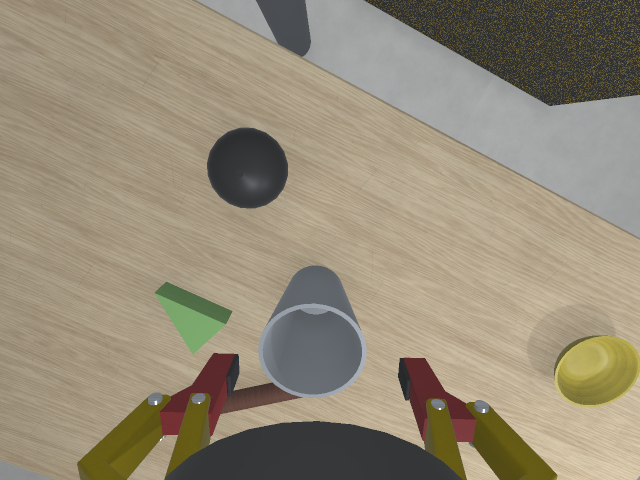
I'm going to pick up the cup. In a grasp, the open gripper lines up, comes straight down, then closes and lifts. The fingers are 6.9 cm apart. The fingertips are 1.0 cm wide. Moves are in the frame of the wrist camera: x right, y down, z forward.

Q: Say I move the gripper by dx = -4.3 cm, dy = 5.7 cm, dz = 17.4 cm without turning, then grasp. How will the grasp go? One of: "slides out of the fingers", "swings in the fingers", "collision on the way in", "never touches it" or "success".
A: collision on the way in

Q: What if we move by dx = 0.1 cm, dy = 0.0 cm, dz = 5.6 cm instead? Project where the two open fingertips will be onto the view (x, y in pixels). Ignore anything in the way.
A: [262, 330] and [379, 333]

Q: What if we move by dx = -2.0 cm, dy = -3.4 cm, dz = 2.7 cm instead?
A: [211, 278] and [347, 281]
